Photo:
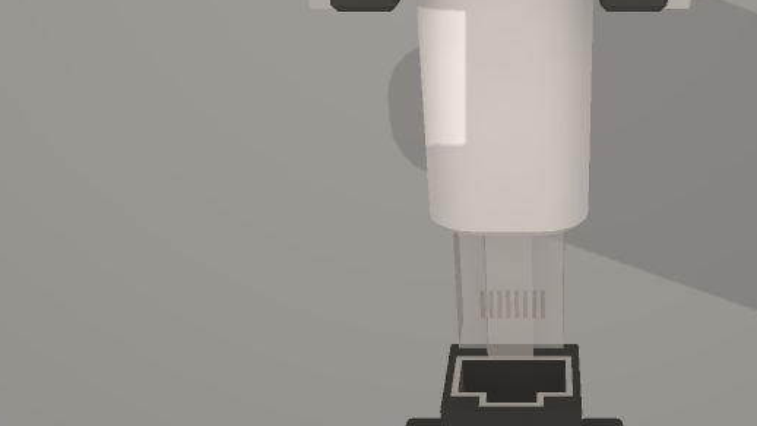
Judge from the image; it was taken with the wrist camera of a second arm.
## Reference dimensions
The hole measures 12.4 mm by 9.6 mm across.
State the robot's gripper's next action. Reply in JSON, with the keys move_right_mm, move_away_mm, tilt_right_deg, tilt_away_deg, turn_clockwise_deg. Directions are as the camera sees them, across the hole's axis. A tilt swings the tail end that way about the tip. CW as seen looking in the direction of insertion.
{"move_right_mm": 0.0, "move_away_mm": 0.0, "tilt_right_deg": 0, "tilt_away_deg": 0, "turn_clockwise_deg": 0}
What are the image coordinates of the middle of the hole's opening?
(512, 375)
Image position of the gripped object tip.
(512, 335)
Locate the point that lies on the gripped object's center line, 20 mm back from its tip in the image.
(508, 165)
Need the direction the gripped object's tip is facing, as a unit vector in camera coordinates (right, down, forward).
[0.00, 0.84, 0.54]
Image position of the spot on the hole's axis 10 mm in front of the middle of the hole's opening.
(511, 298)
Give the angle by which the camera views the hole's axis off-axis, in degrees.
59°
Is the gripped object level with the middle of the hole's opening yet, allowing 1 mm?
No
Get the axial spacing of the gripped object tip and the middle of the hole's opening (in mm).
5.4 mm
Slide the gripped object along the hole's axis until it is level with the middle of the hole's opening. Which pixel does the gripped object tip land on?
(512, 375)
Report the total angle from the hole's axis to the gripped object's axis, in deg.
0°
